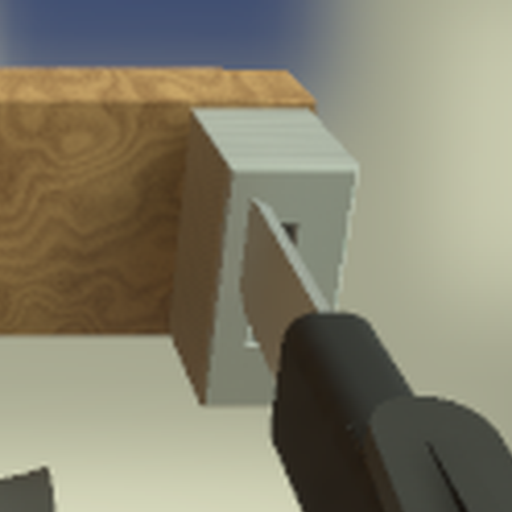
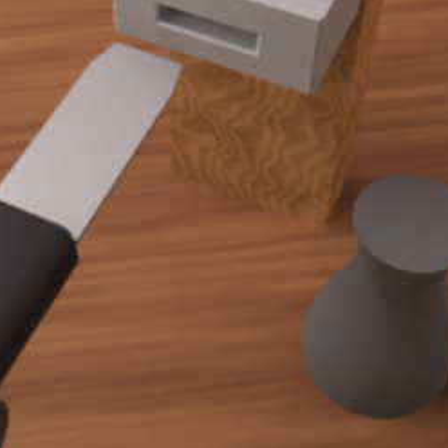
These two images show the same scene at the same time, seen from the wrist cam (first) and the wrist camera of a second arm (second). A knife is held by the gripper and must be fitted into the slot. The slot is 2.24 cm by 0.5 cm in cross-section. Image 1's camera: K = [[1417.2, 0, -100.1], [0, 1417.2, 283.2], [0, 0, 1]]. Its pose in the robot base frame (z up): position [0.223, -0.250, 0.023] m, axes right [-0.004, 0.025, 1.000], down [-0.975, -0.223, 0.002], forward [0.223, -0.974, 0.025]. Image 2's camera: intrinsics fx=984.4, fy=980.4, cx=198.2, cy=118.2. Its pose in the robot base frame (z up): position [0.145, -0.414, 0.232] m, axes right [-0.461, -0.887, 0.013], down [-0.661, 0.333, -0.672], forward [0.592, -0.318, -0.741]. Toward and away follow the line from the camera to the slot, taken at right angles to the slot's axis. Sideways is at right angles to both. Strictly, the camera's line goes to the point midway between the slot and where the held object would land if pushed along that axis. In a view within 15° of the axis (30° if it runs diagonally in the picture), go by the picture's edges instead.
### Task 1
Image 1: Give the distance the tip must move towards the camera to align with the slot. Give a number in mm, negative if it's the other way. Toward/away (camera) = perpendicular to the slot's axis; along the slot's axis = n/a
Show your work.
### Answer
Image 1: tip at (247, 243), slot at (271, 286)
Image 2: tip at (149, 55), slot at (206, 29)
Let g be the gap along the axis, d the offset away from image 1's camera, and s the offset to the right in image 1
s ≈ 0.3 mm
In image 1 it looks -8.2 mm out along the axis: 0.49 g + 0.87 d = -8.2
In image 2 it looks 11.2 mm out along the axis: 0.74 g - 0.57 d - 0.36 s = 11.2
Solving: g = 5.6 mm, d = -12.6 mm
Answer: -12.6
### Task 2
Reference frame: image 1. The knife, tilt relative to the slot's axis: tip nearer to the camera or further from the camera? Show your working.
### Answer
Tip at (247, 243)
50 mm back along its center line: (322, 388)
If it were straight, that would be at (338, 392)
The difference has a component of 11.2 px nearer to the camera
At about 6.34 px/mm, that's 11.2 / 6.34 = 1.8 mm
Its tail end leans asin(1.8 / 50) = 2° that way, so its tip points further from the camera
Answer: Further
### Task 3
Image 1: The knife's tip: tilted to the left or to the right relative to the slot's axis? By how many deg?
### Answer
Right, 2 degrees
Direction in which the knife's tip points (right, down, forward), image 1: [0.02, -0.41, 0.91]
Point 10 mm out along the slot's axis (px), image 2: (185, 59)
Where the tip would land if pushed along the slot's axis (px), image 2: (160, 38)
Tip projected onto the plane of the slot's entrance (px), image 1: (239, 229)
